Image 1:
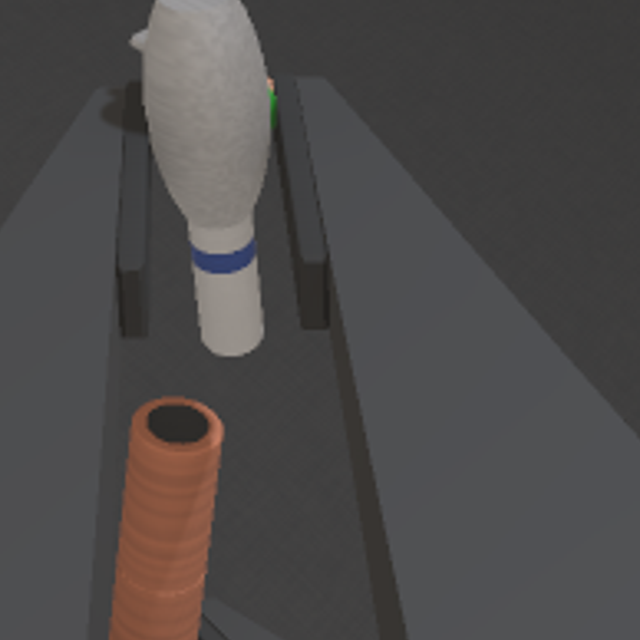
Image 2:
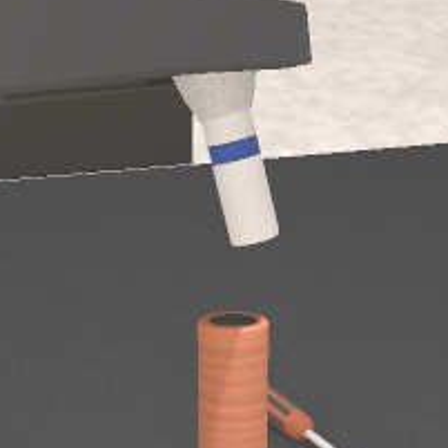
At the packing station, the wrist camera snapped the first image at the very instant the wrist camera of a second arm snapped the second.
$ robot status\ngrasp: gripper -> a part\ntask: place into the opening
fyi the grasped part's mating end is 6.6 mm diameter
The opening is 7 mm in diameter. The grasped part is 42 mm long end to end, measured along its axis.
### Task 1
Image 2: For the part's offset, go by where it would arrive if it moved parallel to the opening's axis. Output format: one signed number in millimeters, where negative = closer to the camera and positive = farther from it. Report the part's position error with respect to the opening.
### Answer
-3.7

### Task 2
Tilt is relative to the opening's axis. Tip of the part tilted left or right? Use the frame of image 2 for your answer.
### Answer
Right

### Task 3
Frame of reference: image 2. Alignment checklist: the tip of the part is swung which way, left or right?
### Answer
right

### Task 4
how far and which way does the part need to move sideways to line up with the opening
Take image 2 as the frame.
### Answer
3.1 mm left

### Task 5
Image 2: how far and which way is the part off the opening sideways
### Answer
3.1 mm right
